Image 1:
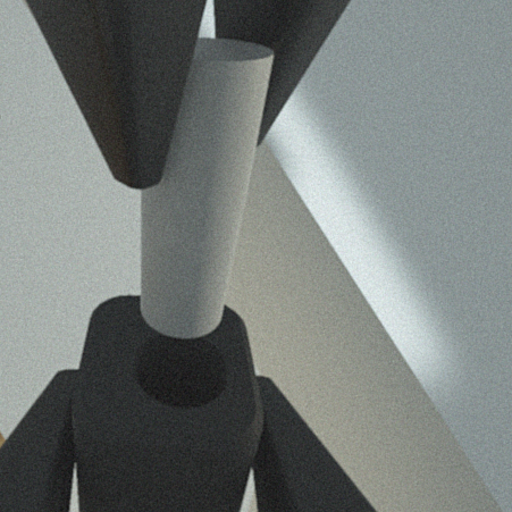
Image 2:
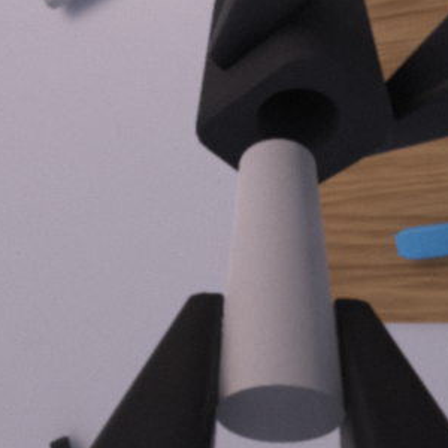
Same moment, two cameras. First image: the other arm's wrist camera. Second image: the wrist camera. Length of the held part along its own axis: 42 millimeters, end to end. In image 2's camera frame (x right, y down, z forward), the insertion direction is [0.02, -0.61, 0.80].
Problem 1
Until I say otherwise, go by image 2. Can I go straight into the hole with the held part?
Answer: Not yet. Shift the held part 3.9 mm to the right and 3.9 mm toward the viewer. Then slide it straight in.
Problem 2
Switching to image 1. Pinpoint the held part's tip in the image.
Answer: (181, 308)
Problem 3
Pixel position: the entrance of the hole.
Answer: (180, 366)
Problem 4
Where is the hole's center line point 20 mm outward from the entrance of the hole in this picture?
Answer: (191, 269)
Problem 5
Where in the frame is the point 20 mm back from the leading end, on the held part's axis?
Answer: (191, 204)
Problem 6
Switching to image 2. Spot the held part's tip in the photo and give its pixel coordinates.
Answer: (277, 167)
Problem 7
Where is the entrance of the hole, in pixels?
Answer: (297, 121)
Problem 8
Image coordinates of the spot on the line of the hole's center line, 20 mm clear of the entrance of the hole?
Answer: (302, 206)
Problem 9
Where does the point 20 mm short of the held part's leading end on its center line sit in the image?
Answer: (278, 263)
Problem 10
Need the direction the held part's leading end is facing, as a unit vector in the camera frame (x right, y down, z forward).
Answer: [0.02, -0.61, 0.80]
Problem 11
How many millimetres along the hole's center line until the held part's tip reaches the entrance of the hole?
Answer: 7.7 mm
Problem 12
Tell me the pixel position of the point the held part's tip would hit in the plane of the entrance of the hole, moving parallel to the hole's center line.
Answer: (277, 137)
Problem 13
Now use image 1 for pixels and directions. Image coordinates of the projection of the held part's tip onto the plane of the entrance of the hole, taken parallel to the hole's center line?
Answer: (177, 341)
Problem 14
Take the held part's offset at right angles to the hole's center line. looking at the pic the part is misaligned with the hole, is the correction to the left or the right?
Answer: to the right
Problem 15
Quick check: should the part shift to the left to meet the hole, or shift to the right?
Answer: It should shift to the right.
